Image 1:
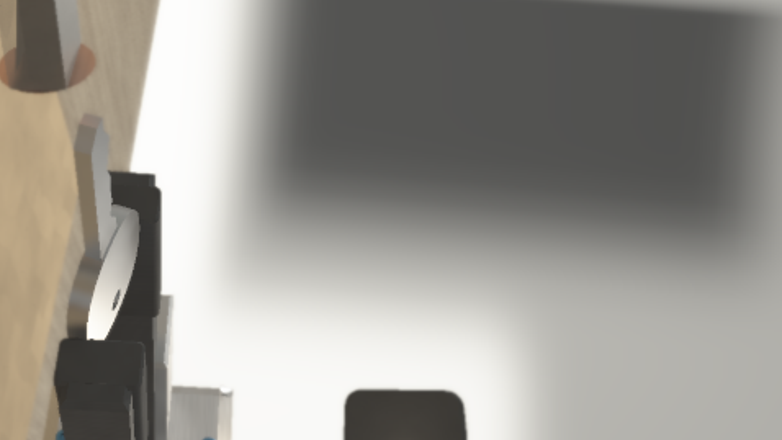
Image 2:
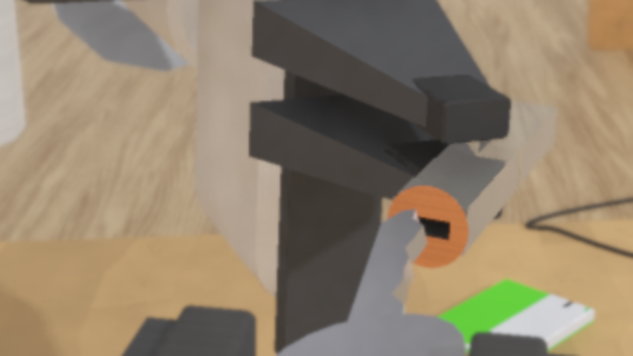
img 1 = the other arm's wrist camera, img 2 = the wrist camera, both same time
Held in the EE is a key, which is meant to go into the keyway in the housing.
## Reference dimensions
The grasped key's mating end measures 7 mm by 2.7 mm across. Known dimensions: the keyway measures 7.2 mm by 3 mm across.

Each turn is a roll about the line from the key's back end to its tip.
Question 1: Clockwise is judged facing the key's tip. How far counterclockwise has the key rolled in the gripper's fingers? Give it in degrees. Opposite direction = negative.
-15
